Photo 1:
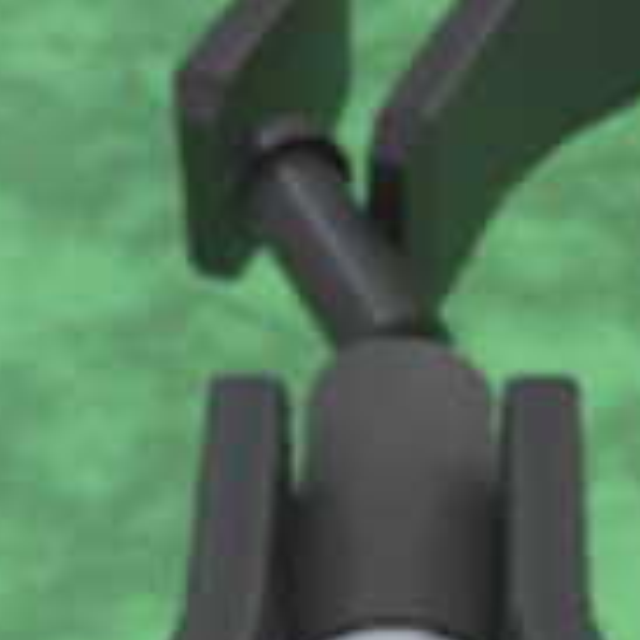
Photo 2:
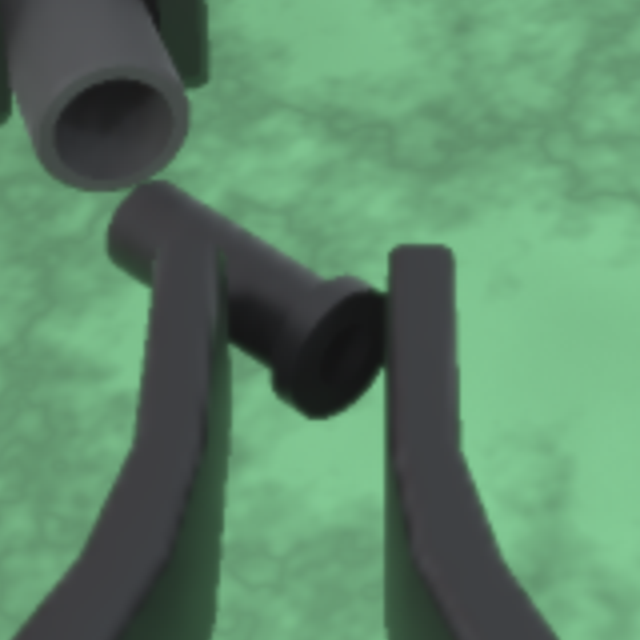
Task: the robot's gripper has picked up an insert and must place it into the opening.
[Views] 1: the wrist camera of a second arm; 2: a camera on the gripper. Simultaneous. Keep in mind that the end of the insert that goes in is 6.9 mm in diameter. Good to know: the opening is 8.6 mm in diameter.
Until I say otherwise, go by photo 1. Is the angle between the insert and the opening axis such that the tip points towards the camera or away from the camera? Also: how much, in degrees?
Away, 2°

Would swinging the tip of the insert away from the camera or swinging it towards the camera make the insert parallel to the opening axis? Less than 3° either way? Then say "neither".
neither
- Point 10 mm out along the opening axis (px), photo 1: (403, 297)
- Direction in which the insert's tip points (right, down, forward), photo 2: [-0.71, -0.44, 0.55]
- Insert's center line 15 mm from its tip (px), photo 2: (296, 323)
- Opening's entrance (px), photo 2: (113, 130)

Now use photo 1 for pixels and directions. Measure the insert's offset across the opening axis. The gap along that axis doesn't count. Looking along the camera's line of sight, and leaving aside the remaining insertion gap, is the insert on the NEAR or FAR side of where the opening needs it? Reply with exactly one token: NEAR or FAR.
FAR

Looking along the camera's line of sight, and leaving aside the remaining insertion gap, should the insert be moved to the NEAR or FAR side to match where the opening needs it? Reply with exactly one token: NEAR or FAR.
NEAR

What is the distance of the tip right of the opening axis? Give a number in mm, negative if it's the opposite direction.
0.0
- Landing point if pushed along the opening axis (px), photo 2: (118, 161)
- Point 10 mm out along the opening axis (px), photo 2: (149, 215)
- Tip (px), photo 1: (401, 357)

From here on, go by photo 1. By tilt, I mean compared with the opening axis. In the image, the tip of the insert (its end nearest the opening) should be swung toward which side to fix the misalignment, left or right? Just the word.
left

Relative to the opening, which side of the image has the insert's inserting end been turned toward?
Right
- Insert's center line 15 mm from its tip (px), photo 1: (305, 214)
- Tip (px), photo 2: (145, 225)
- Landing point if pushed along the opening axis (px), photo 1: (399, 441)
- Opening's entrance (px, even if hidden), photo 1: (401, 406)
